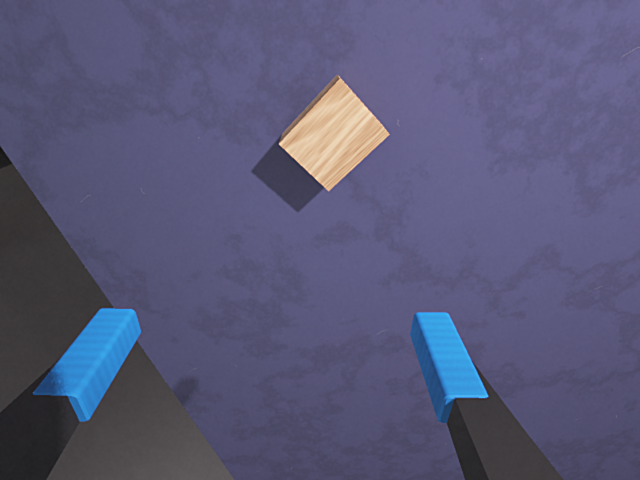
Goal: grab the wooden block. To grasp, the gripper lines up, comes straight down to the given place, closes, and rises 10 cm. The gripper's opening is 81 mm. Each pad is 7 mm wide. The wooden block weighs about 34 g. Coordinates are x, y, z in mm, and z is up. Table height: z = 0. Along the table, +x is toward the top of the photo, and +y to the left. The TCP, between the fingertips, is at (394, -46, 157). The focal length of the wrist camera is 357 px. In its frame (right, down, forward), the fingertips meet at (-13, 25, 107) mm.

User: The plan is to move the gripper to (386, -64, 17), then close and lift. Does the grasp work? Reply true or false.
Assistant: false
